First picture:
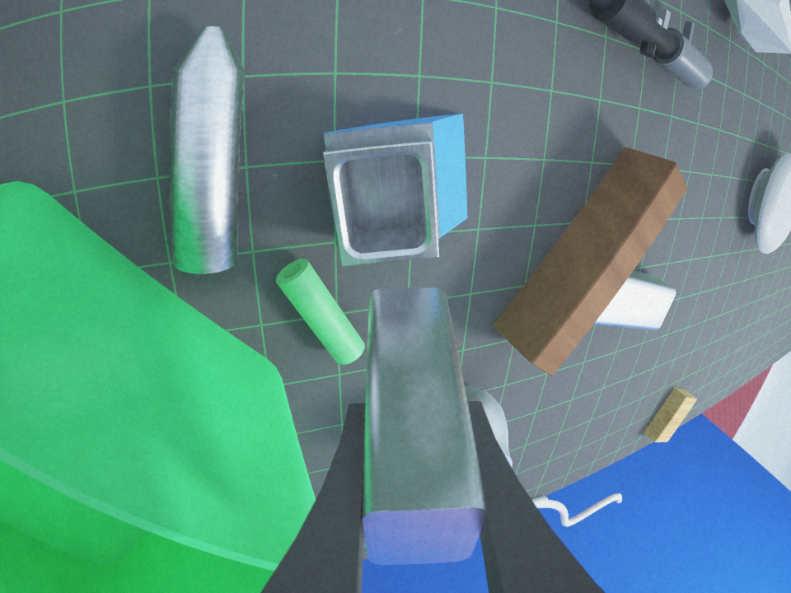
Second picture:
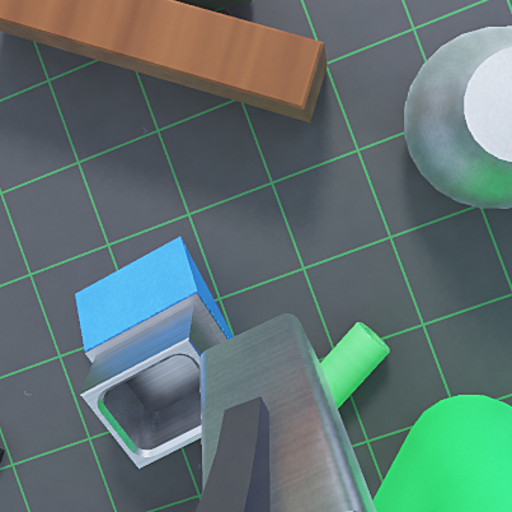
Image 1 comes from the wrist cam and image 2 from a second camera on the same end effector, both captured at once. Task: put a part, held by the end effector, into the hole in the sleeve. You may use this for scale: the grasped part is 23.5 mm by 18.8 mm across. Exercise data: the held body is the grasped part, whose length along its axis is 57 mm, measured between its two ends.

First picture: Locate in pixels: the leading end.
x=407, y=326
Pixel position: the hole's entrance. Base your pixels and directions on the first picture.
x=383, y=207
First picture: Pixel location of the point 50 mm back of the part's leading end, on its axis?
x=420, y=504
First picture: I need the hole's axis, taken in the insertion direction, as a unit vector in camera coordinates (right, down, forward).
[-0.02, -0.50, 0.86]
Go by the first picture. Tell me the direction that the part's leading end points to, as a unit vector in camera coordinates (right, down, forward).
[-0.02, -0.57, 0.82]
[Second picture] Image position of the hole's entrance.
x=162, y=406
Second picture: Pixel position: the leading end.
x=262, y=366
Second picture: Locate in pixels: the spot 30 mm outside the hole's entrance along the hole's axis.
x=144, y=502
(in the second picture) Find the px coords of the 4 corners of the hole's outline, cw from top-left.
x=96, y=399, x=184, y=352, x=228, y=414, x=141, y=457
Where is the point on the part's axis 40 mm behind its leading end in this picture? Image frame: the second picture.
x=289, y=498
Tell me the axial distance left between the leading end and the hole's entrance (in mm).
10 mm
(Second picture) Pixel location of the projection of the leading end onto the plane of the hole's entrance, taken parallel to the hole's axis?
x=260, y=343
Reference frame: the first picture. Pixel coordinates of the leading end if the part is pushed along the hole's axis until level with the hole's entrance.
x=406, y=306
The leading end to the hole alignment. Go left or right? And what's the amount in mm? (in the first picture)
left, 5 mm
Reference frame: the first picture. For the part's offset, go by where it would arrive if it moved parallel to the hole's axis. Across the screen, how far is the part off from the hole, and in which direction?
5 mm to the right
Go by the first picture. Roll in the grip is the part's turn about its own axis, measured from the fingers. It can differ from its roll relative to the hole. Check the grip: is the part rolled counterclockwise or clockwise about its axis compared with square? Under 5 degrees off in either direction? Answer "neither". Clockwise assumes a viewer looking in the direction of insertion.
neither
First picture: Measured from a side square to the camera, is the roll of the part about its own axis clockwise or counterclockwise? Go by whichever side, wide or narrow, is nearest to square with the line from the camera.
clockwise
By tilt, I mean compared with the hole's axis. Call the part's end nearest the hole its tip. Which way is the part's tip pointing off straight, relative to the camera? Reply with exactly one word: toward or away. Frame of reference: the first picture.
toward
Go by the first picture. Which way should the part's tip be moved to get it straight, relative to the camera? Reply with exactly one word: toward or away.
away
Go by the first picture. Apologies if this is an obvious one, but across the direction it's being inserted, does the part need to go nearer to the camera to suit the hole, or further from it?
nearer
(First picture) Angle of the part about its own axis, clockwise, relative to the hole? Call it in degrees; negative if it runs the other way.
5.1
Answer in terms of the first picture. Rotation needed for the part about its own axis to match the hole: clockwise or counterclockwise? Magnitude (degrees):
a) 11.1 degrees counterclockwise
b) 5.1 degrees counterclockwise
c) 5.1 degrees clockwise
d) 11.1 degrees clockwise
b
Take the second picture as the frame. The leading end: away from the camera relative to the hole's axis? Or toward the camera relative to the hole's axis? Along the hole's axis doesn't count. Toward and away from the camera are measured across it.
toward
